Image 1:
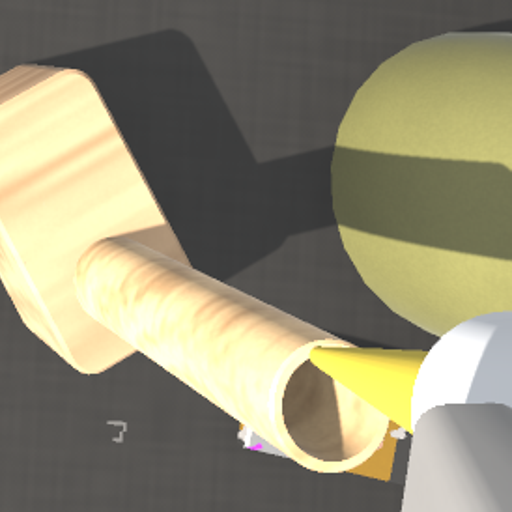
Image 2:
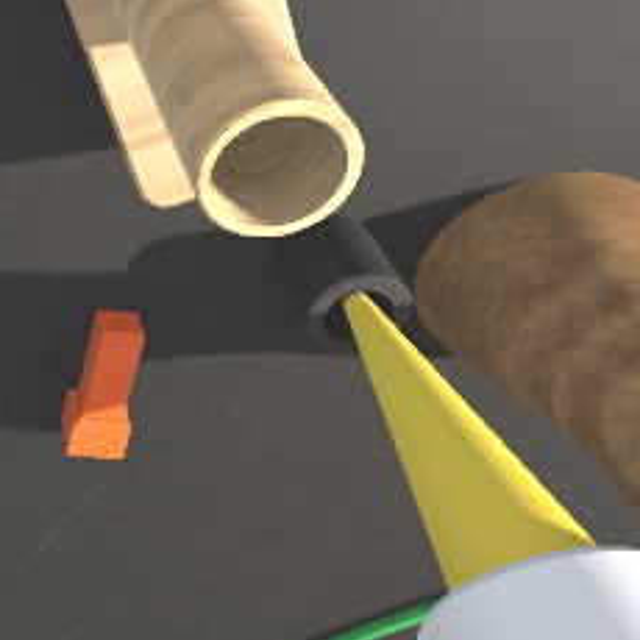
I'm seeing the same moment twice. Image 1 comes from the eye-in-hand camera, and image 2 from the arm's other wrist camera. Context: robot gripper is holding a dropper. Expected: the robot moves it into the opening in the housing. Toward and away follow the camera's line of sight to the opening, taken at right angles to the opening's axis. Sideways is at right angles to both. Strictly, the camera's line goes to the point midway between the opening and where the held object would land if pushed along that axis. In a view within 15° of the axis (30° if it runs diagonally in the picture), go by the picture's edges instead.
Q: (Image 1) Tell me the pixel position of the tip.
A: [319, 356]
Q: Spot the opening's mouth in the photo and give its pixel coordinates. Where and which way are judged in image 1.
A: [332, 407]
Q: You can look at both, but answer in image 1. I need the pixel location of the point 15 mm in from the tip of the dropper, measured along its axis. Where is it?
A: [394, 383]
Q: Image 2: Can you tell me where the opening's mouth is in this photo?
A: [278, 173]
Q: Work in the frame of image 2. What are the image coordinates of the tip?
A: [355, 301]
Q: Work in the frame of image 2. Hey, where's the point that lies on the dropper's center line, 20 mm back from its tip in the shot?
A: [456, 465]
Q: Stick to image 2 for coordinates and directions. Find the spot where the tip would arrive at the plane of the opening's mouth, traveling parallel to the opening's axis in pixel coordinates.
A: [326, 252]
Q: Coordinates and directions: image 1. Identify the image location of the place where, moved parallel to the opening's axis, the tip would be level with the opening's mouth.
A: [271, 331]
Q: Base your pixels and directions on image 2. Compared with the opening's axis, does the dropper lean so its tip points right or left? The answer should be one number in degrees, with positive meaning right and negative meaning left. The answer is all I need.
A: -1
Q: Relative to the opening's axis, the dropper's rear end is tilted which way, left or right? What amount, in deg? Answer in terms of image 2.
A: 1° right
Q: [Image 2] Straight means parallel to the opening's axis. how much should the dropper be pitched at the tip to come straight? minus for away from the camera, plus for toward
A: -12°
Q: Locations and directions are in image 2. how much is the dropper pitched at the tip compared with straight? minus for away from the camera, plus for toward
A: +12°
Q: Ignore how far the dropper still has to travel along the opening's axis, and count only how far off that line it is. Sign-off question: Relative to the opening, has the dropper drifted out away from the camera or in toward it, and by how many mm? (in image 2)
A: Out away from the camera, 11.7 mm
